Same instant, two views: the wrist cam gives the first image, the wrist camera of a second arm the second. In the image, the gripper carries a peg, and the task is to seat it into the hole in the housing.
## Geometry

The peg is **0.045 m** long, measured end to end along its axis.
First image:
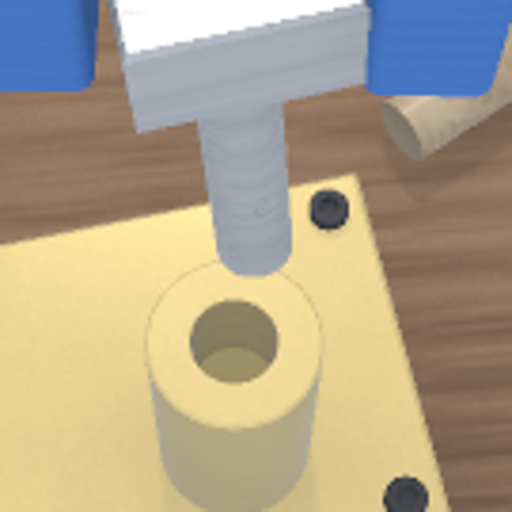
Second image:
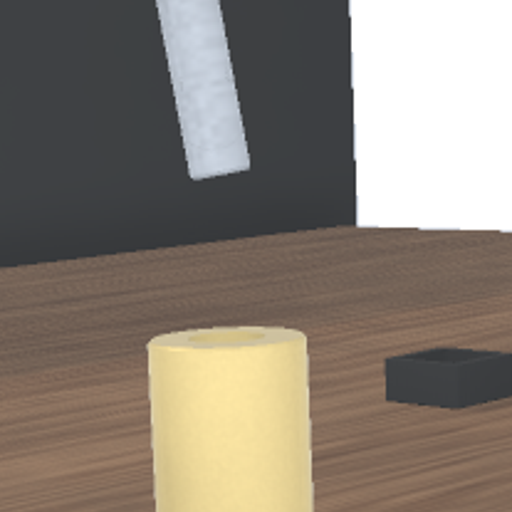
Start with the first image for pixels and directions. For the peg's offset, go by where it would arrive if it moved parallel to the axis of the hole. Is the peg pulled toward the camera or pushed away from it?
pushed

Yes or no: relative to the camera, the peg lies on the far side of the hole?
Yes

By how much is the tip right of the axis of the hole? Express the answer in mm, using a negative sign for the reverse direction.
2

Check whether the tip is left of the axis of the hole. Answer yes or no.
no

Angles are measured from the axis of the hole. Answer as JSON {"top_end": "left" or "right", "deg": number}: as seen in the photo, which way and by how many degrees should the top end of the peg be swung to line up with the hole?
{"top_end": "right", "deg": 4}

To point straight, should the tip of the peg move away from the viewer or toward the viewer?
away

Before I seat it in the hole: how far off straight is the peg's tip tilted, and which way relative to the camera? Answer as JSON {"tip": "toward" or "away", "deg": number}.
{"tip": "toward", "deg": 8}
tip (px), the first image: (254, 246)
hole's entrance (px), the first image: (234, 341)
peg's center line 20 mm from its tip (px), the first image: (241, 129)
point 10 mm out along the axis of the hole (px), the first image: (234, 308)
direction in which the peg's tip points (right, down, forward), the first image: [0.09, 0.52, 0.85]
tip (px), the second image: (220, 174)
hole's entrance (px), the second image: (226, 337)
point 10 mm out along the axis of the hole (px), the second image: (223, 259)
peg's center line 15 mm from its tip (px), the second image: (198, 58)
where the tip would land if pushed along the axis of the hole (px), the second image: (227, 333)
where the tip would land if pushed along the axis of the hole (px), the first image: (252, 320)
